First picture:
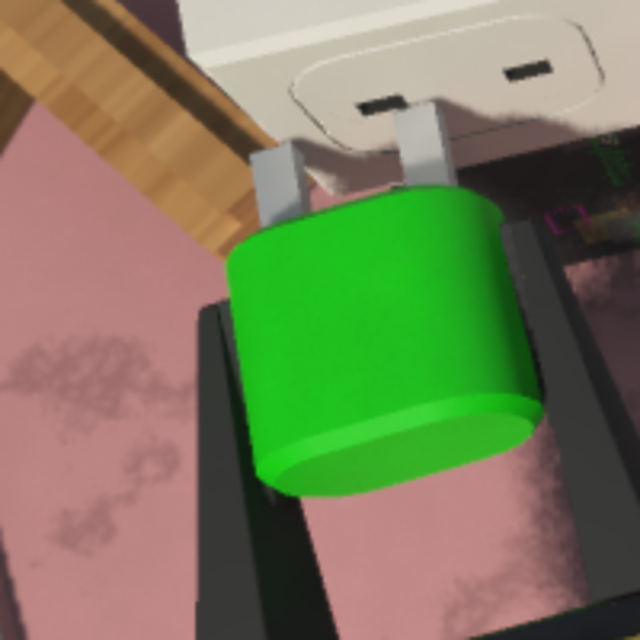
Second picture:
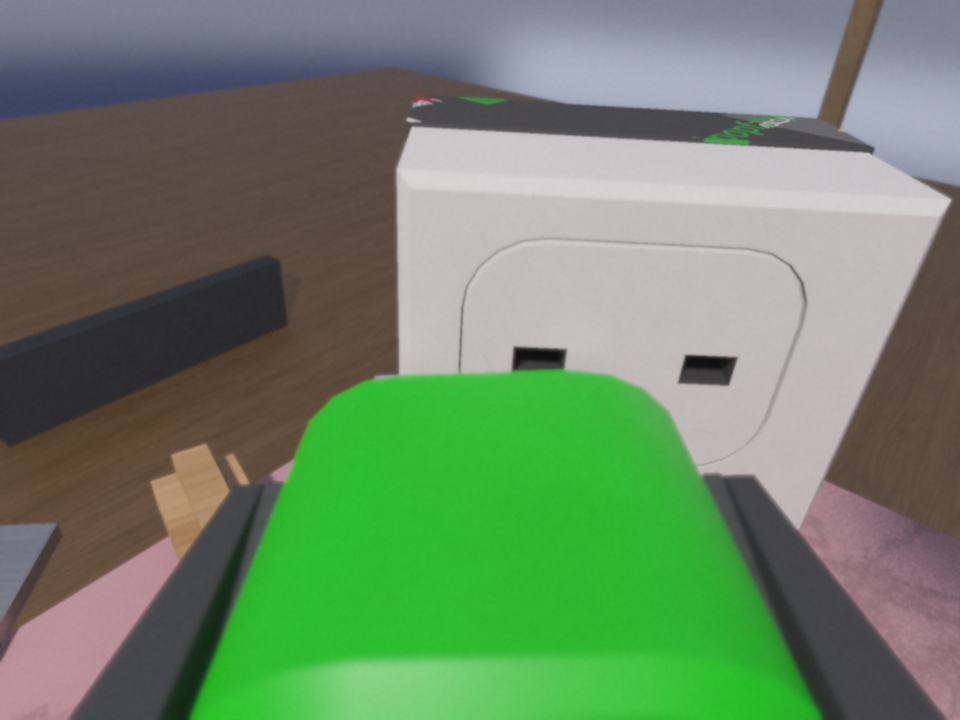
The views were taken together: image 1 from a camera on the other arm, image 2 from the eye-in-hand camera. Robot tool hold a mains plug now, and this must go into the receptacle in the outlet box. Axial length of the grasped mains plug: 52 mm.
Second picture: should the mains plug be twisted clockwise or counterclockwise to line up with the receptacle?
clockwise
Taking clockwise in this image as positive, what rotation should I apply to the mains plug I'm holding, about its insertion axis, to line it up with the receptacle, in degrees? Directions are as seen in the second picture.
+5°
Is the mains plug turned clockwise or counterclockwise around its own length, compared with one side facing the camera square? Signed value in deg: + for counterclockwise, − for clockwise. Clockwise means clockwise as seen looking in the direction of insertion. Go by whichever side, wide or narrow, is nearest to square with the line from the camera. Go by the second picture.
-1
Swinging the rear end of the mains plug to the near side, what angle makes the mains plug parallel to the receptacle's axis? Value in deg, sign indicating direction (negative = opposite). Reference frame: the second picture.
-5
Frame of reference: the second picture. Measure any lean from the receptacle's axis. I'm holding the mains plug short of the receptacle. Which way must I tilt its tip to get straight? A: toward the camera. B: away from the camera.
A
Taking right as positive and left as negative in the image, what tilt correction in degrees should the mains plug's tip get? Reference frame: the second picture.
2°
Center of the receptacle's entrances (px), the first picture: (455, 88)
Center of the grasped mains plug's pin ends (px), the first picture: (346, 131)
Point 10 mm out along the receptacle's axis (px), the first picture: (468, 149)
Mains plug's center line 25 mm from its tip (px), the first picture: (374, 281)
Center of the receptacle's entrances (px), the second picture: (623, 366)
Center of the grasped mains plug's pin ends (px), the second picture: (487, 384)
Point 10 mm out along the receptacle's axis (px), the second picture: (639, 413)
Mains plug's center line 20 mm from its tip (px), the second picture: (490, 482)
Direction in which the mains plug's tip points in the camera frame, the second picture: [-0.01, -0.47, 0.88]
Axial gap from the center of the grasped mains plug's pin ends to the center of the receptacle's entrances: 1.4 mm
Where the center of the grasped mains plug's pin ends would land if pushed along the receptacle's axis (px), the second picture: (486, 378)
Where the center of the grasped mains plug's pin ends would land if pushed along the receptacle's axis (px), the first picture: (345, 123)
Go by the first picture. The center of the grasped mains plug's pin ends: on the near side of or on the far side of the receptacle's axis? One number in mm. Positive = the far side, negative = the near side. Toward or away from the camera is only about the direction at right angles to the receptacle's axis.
6.4
